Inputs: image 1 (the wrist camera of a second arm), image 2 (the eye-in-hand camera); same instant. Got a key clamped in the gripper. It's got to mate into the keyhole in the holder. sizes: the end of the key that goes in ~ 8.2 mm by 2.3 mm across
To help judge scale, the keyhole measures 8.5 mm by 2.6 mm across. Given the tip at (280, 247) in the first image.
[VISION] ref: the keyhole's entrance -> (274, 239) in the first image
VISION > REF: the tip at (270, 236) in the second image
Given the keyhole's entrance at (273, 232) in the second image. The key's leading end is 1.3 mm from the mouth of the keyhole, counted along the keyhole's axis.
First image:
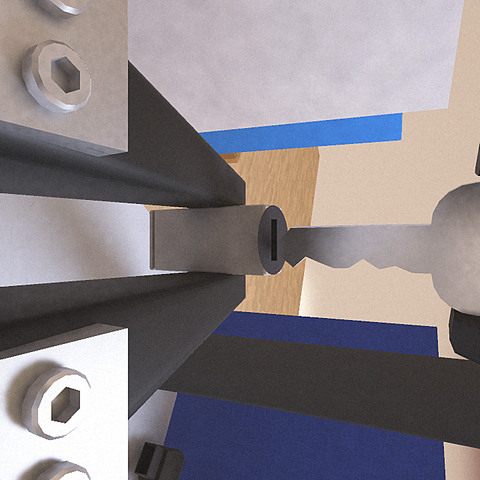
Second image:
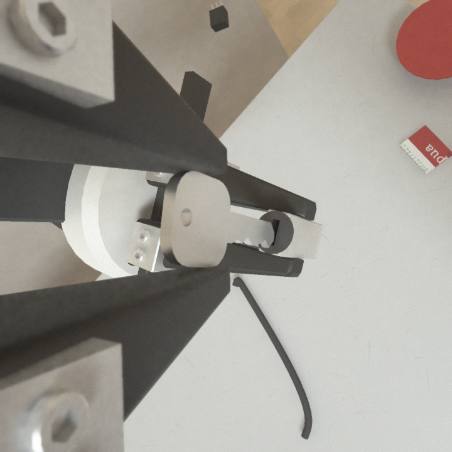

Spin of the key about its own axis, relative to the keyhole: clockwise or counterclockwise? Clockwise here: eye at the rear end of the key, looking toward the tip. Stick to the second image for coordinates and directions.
counterclockwise
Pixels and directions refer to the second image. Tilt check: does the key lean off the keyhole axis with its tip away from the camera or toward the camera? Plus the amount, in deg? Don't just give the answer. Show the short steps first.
Tip at (270, 236)
30 mm back along its center line: (218, 225)
If it were straight, that would be at (215, 224)
The difference has a component of 3.0 px toward the camera
At about 3.13 px/mm, that's 3.0 / 3.13 = 1.0 mm
Its rear end leans asin(1.0 / 30) = 2° that way, so its tip points away from the camera
=> away, 2°
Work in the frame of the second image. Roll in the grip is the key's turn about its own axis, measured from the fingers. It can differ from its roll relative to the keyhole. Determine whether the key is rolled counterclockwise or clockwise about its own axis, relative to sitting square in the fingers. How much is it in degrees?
clockwise, 3°
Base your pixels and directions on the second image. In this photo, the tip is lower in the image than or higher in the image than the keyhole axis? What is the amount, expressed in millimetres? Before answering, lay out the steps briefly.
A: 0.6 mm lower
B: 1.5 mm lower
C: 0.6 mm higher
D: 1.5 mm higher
Tip at (270, 236), keyhole at (273, 232)
Gap along the axis ≈ 1.3 mm
Pushed straight in, it lands at (272, 236)
Its miss has a component of 4.7 px down in the image
Scale that way ≈ 3.08 px/mm
Offset = 4.7 / 3.08 = 1.5 mm
=> B
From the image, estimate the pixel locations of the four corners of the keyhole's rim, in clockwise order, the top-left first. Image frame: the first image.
(271, 218), (276, 219), (276, 260), (271, 261)
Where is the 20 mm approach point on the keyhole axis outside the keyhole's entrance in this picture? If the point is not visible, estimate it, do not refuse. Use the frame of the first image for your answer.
(375, 239)
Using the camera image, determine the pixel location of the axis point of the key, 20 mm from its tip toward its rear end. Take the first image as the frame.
(383, 248)
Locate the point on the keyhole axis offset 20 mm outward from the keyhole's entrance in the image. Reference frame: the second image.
(240, 224)
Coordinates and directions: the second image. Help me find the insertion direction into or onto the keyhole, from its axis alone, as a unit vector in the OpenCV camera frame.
[0.57, 0.12, 0.81]
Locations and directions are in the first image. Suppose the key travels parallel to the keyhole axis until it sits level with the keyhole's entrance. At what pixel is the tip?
(274, 247)
